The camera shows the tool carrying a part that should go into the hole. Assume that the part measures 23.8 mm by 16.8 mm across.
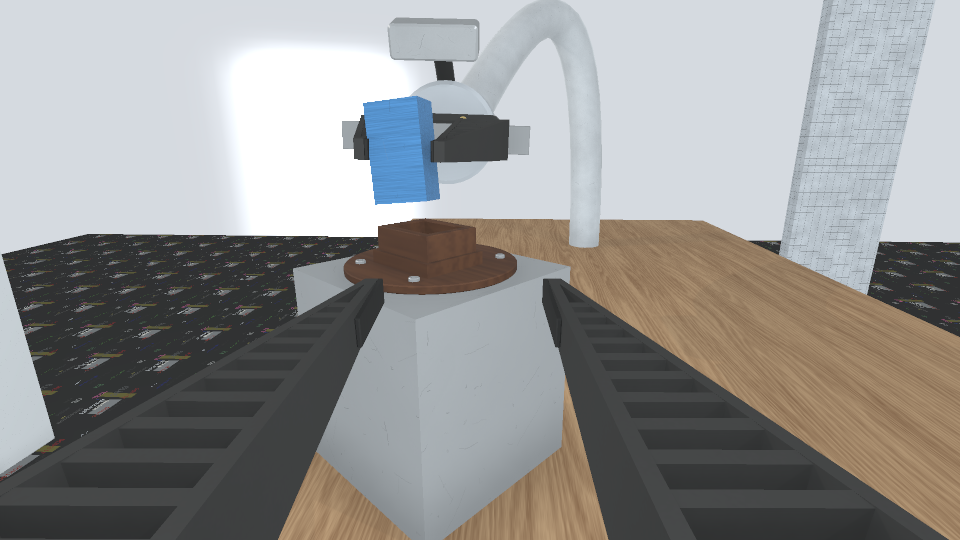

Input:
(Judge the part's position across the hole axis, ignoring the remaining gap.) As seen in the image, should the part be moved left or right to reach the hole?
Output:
Right
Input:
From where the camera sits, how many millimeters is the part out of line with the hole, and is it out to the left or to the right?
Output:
8 mm, to the left
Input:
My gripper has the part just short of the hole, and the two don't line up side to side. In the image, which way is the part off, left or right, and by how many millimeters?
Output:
Left, 8 mm
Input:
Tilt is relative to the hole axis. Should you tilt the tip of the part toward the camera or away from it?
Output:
away
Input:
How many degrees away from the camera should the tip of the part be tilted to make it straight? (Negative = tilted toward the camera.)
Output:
6°
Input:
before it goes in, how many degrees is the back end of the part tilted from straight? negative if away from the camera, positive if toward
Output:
-6°
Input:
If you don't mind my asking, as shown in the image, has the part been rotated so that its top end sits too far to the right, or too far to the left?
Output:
Its top end sits 3° too far to the left.
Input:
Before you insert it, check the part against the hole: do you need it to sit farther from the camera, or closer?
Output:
Farther
